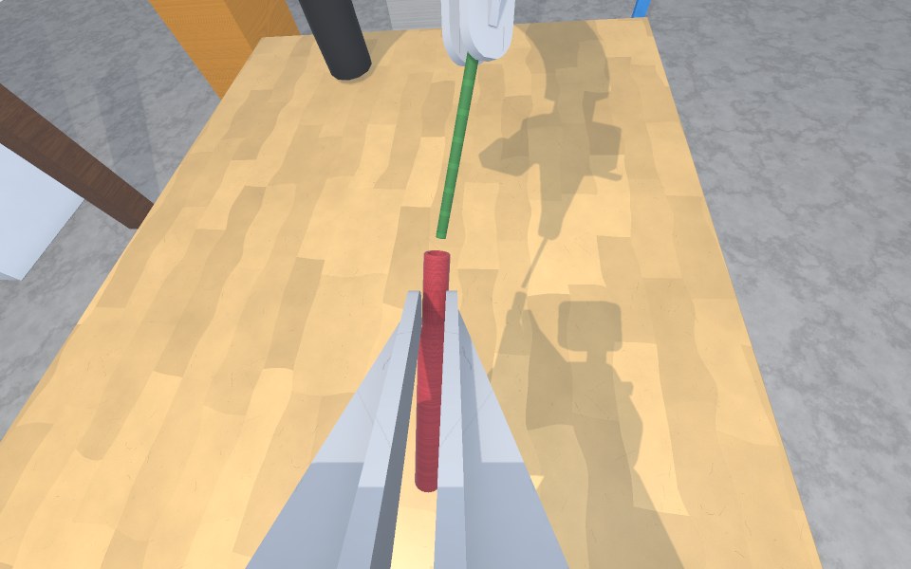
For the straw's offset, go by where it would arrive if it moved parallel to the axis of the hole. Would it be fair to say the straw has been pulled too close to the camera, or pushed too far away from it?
pushed

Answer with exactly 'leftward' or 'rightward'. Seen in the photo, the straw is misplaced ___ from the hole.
rightward

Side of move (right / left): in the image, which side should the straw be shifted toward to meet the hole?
Left

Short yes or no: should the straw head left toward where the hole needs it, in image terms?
Yes

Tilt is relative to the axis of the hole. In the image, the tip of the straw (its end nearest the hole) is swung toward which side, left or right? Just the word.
left

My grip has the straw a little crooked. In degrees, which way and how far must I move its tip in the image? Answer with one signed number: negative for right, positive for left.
-7°

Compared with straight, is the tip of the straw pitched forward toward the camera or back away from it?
The tip is pitched back away from the camera.

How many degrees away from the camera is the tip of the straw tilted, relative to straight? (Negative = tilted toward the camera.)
6°
